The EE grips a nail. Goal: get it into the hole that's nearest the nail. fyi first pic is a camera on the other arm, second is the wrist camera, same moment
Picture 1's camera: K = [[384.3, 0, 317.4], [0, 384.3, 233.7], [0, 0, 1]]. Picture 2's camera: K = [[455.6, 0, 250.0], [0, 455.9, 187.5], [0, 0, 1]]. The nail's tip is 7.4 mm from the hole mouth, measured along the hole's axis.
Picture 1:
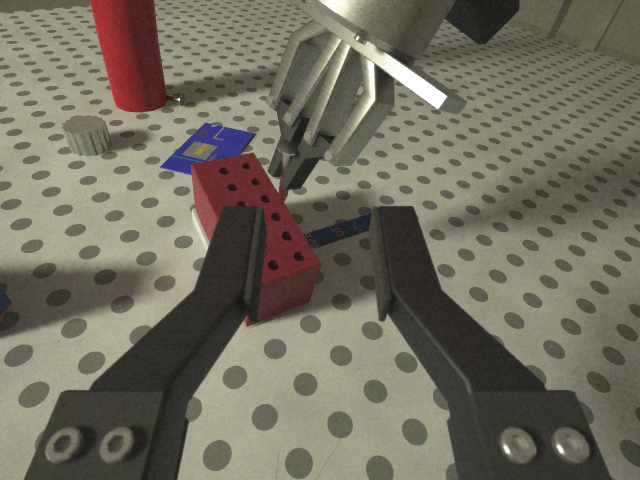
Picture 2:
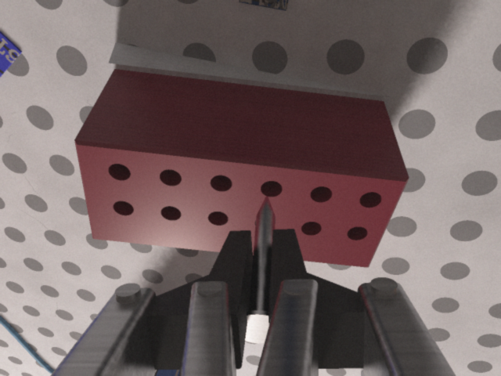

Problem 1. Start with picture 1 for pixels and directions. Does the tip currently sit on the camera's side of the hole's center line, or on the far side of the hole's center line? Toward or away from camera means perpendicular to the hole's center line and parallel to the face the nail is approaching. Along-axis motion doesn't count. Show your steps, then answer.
Picture 1: tip at (281, 204), hole at (276, 216)
Picture 2: tip at (266, 197), hole at (271, 189)
Let g be the gap along the axis, d the offset away from picture 1's camera, and s the offset to the right in picture 1
s ≈ 2.1 mm
In picture 1 it looks 7.2 mm out along the axis: 0.66 g + 0.75 d - 0.01 s = 7.2
In picture 2 it looks 2.3 mm out along the axis: 0.67 g - 0.46 d - 0.59 s = 2.3
Solving: g = 7.4 mm, d = 3.1 mm
So: far side

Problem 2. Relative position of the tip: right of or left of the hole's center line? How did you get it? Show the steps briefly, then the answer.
Tip at (281, 204), hole at (276, 216)
Gap along the axis ≈ 7.4 mm
Pushed straight in, it lands at (280, 213)
Its miss has a component of 3.6 px right
Scale that way ≈ 1.74 px/mm
Offset = 3.6 / 1.74 = 2.1 mm
So: right

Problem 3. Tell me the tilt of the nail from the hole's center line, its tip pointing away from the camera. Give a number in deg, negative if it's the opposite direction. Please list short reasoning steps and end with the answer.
Tip at (281, 204)
30 mm back along its center line: (287, 163)
If it were straight, that would be at (287, 164)
The difference has a component of 0.6 px away from the camera
At about 1.31 px/mm, that's 0.6 / 1.31 = 0.5 mm
Its back end leans asin(0.5 / 30) = 1° that way, so its tip points towards the camera
So: -1
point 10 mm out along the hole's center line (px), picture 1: (278, 204)
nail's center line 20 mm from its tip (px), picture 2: (263, 253)
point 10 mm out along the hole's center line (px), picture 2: (271, 213)
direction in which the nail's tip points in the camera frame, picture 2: [0.07, -0.67, 0.74]
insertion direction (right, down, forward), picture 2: [0.04, -0.67, 0.74]
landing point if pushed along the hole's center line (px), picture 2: (267, 179)

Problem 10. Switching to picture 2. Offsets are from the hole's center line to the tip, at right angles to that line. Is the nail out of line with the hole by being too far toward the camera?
Yes
